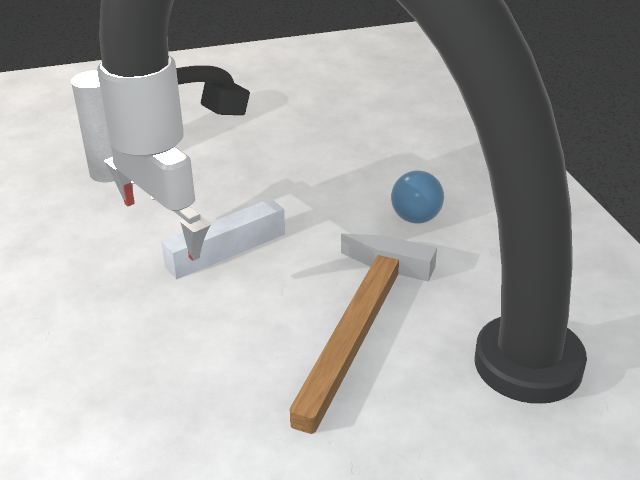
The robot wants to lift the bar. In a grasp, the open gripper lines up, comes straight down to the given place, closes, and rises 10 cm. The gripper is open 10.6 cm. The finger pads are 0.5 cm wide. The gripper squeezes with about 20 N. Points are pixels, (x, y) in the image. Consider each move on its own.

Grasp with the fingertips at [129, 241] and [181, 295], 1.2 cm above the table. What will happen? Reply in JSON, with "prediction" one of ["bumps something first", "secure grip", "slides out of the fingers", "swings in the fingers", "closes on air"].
{"prediction": "closes on air"}

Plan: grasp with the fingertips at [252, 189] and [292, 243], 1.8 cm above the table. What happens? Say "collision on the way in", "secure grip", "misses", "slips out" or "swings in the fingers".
secure grip

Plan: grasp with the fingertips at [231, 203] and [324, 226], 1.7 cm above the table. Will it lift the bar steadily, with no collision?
No.

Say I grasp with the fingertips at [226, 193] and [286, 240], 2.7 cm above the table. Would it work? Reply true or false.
true

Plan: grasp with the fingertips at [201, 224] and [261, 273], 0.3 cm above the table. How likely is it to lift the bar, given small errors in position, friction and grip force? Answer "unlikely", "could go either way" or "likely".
likely

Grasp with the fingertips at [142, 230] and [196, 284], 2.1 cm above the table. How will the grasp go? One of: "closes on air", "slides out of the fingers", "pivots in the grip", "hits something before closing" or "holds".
holds

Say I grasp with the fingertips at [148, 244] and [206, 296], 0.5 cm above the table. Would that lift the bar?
Yes

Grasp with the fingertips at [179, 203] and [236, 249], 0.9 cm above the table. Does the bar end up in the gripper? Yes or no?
Yes
